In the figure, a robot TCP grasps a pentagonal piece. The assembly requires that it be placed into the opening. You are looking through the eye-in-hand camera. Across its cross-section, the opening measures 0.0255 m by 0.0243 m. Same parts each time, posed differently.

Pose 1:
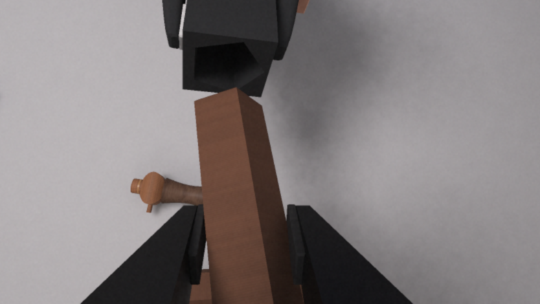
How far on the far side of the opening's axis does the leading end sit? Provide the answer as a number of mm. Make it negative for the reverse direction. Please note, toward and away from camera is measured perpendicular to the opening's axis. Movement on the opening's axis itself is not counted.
10
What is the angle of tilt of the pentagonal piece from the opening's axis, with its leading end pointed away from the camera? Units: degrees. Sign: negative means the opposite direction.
-1
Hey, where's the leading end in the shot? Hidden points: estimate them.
[225, 108]
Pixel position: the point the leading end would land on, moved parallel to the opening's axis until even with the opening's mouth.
[226, 86]

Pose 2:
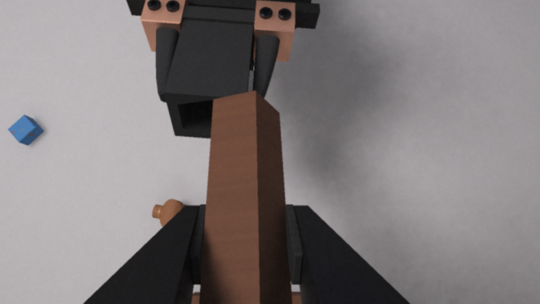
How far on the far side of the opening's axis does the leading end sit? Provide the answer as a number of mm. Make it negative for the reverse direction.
-13
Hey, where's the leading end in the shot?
[243, 111]
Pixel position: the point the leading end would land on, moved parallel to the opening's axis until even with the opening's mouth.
[244, 103]

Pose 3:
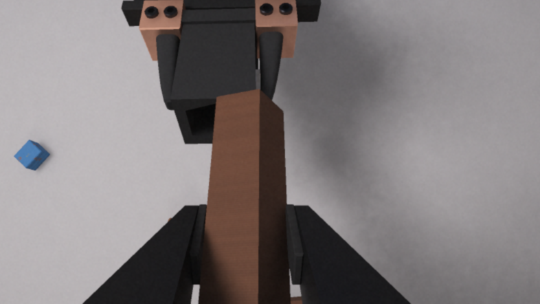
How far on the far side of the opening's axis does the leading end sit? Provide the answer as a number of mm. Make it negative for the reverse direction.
-10
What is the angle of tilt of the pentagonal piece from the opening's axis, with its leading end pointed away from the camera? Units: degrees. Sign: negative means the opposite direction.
-3
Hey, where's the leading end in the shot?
[247, 108]
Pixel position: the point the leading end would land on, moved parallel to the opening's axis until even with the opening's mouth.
[247, 106]

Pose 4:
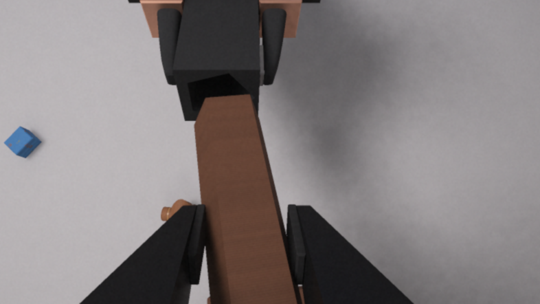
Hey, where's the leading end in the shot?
[227, 113]
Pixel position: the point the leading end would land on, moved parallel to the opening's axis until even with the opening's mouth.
[227, 98]
